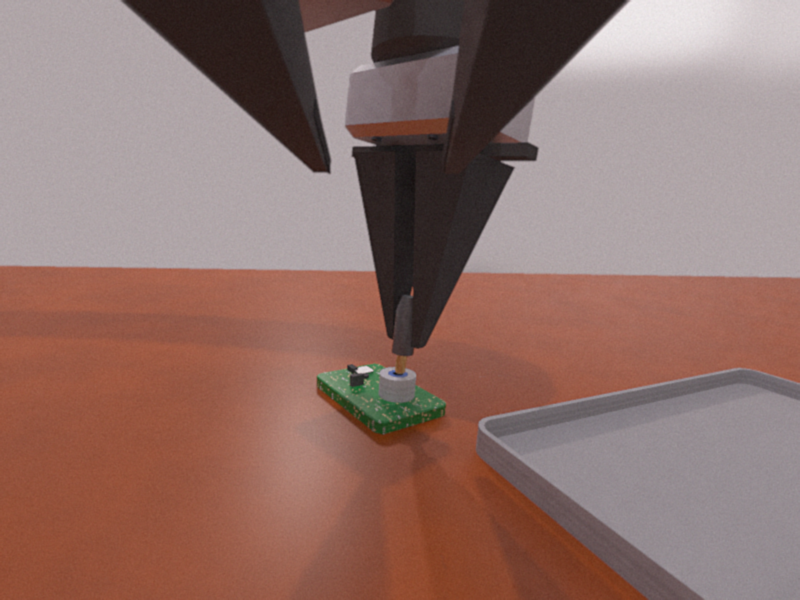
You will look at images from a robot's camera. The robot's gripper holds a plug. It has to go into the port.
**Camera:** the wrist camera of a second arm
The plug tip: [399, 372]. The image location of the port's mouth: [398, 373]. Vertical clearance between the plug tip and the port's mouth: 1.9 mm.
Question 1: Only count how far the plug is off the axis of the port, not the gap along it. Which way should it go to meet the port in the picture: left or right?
Left
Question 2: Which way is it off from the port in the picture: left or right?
Right
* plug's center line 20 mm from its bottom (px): [404, 336]
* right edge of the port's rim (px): [403, 374]
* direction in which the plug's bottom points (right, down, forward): [-0.13, 0.98, 0.17]
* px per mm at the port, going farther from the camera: 0.7
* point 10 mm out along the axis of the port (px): [399, 355]
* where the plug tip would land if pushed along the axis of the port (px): [399, 376]
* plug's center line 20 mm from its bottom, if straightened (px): [402, 336]
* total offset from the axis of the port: 3.6 mm
